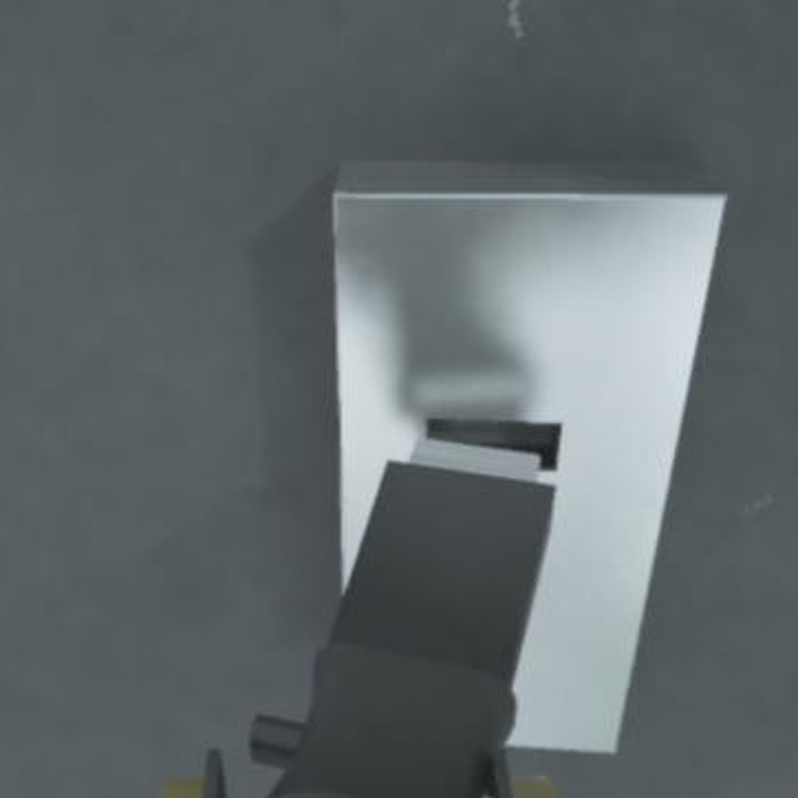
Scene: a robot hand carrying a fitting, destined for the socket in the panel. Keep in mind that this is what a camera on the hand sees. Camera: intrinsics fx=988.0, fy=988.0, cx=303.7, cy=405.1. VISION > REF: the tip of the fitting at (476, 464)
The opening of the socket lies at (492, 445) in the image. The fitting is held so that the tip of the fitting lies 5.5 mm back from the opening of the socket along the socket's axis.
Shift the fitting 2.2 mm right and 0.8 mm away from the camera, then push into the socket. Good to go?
No. Tilt the fitting's back end 11° right, pivoting on its tip. Then make that move, and slide it straight in.
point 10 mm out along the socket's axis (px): (495, 489)
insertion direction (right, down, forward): [0.12, -0.54, 0.83]
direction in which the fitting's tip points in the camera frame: [0.30, -0.54, 0.79]
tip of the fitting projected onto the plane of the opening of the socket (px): (475, 441)
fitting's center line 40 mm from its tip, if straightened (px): (488, 702)
